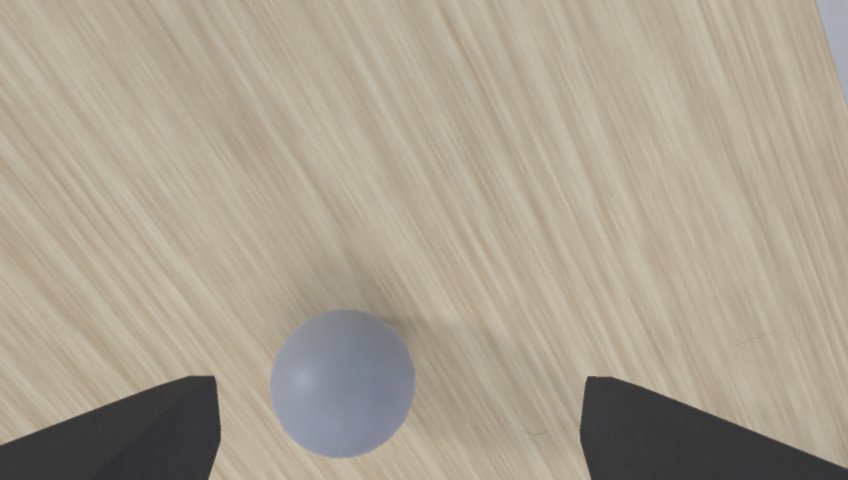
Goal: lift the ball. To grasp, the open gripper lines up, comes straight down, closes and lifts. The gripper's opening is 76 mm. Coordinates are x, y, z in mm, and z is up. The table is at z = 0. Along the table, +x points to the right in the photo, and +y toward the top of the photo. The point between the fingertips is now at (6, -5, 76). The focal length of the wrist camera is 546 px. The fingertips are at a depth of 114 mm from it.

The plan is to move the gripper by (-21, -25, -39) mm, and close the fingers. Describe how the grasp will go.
It slips out of the fingers as they lift.

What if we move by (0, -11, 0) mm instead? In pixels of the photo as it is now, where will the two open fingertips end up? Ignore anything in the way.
(224, 453) and (578, 452)

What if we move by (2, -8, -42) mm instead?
(276, 347) and (541, 348)

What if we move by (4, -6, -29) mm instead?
(272, 362) and (560, 363)

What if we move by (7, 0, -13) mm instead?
(268, 374) and (595, 374)

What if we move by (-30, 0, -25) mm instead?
(129, 350) and (433, 351)

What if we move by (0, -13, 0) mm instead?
(225, 458) and (577, 457)
